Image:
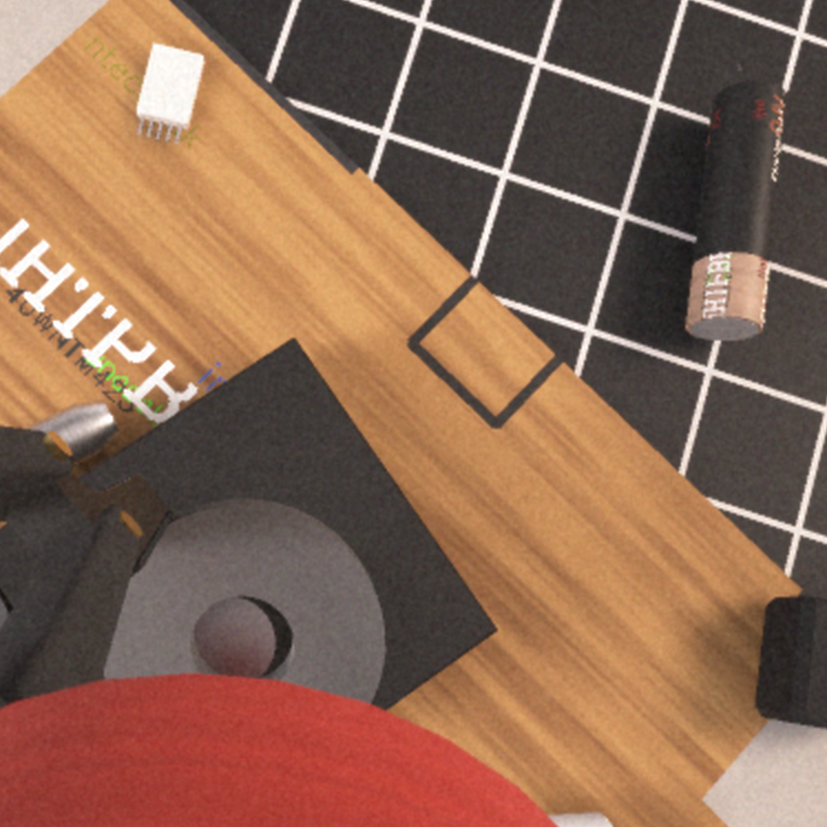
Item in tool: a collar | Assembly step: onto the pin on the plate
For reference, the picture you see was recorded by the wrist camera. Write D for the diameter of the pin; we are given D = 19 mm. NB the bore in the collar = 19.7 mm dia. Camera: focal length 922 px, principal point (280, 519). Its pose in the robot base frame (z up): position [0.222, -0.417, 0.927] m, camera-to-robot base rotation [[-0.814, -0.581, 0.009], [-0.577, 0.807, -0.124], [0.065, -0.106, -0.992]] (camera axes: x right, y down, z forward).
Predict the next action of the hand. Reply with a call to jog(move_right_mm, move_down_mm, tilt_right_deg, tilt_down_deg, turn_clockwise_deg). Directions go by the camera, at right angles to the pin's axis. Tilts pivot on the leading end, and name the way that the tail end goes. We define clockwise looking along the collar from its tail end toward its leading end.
jog(-2.8, 2.1, 4, -18, 0)
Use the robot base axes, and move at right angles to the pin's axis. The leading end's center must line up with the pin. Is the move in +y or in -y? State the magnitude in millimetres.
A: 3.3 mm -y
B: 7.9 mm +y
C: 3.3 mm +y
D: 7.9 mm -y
C
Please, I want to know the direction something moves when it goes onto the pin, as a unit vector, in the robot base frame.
[0.00, 0.00, -1.00]
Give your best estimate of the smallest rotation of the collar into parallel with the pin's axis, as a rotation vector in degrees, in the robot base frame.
[17, 7, 0]
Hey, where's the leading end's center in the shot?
(243, 633)
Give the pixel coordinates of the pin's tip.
(229, 642)
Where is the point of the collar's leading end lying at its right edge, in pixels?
(380, 635)
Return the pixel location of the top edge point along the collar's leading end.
(242, 498)
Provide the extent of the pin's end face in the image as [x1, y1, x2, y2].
[183, 596, 275, 689]
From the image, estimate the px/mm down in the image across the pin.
4.9
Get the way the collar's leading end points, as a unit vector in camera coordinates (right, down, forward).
[0.00, -0.20, 0.98]
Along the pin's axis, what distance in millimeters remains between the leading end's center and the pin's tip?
Unclear when looking along the axis: about 0 to 14 mm. A side view would help.
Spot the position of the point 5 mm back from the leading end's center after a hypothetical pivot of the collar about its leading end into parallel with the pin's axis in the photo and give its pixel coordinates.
(244, 633)
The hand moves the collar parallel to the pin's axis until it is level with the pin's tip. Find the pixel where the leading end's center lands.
(242, 632)
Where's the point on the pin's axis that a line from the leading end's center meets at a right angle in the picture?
(229, 643)
